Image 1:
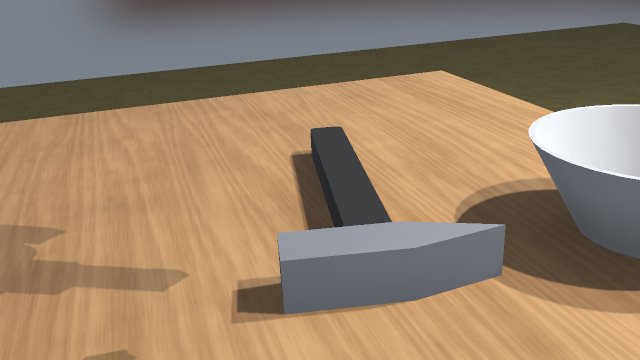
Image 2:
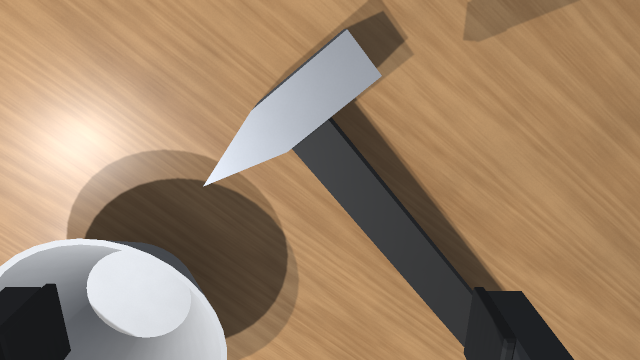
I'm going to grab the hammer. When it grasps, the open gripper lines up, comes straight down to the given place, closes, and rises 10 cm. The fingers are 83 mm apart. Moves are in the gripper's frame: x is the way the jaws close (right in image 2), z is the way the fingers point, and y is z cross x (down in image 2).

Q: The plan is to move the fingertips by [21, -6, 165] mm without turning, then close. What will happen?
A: A finger hits the hammer on the way in.

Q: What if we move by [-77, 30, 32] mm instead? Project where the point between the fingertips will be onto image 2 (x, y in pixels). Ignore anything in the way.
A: [24, 332]

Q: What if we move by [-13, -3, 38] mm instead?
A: [238, 225]

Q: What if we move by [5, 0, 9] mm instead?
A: [295, 294]
